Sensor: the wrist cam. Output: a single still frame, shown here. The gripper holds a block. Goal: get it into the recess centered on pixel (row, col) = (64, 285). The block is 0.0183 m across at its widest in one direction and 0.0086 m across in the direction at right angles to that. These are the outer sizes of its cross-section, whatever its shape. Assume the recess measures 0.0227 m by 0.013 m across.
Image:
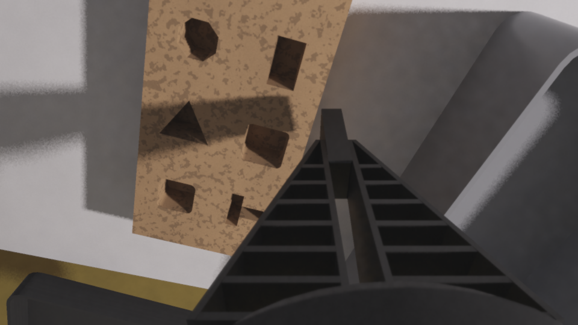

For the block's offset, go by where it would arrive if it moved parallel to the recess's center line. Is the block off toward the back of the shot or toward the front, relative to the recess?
Toward the back
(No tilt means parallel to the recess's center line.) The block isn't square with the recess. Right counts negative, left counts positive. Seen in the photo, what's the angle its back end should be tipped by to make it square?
2.9°
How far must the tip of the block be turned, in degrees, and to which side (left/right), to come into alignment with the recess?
2.9 degrees, right
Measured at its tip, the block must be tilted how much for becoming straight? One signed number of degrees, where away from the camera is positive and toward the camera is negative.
+6.9°
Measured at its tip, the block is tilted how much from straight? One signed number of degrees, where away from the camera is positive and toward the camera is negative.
-6.9°
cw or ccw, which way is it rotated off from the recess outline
ccw
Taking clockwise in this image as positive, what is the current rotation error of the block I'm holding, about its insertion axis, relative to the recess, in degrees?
-14.4°
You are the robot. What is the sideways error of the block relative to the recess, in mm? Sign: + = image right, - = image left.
+20.4 mm
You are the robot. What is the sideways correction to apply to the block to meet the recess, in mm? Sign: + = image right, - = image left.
-20.4 mm
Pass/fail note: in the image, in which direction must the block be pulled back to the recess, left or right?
Left
